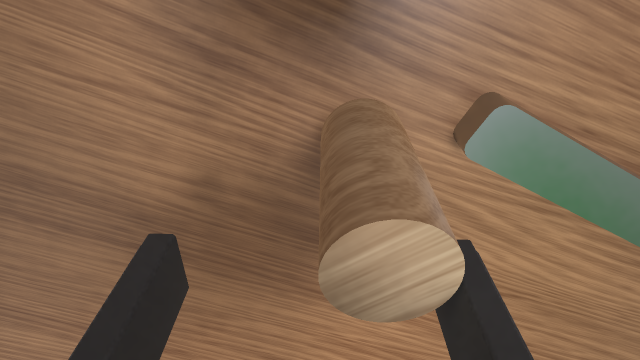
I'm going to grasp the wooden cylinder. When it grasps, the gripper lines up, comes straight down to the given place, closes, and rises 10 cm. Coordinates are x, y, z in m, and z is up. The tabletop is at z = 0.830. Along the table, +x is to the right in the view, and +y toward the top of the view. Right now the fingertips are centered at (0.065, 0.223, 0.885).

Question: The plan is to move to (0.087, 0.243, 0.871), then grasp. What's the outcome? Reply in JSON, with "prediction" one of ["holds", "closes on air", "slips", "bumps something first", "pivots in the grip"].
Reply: {"prediction": "holds"}

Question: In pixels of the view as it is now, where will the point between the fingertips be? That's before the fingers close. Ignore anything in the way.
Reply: (387, 173)

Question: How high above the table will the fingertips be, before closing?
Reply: 0.041 m

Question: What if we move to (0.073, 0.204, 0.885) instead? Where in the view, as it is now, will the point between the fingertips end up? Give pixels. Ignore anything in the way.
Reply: (336, 309)

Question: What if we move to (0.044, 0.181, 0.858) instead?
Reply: (259, 290)
